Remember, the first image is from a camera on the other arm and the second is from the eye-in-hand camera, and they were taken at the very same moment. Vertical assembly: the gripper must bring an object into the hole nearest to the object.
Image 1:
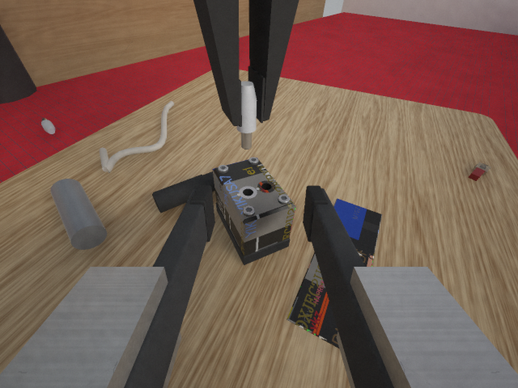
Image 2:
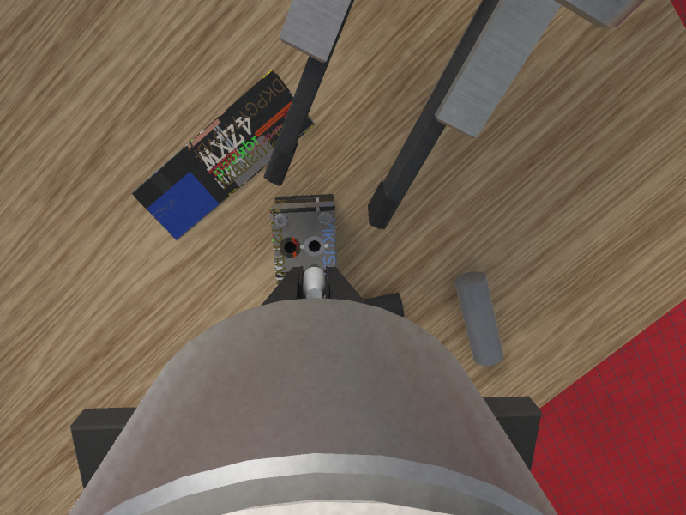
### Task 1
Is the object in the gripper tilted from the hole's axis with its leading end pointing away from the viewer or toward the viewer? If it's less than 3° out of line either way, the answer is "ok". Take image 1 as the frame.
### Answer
ok
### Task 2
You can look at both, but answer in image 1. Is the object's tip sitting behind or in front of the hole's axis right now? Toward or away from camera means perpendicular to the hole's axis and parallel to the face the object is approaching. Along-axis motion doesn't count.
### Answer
Behind
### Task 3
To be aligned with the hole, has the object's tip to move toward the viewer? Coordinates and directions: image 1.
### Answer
Yes
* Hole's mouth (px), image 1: [248, 192]
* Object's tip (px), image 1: [246, 147]
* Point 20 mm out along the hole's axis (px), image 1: [248, 165]
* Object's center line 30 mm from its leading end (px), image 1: [246, 88]
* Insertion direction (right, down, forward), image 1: [-0.04, 0.72, 0.69]
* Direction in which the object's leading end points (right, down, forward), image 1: [-0.03, 0.72, 0.69]
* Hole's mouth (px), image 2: [314, 246]
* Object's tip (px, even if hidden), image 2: [314, 269]
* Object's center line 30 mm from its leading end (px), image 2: [314, 294]
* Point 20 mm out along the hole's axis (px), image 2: [314, 257]
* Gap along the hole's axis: 29.5 mm
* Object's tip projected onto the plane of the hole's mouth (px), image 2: [314, 251]
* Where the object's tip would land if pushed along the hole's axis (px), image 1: [246, 189]
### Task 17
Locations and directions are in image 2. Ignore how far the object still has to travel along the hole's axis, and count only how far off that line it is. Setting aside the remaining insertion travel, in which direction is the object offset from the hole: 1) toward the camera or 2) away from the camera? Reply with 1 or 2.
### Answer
2
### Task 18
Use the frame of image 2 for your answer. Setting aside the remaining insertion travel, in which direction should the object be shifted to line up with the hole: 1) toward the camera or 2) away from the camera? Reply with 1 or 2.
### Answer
1
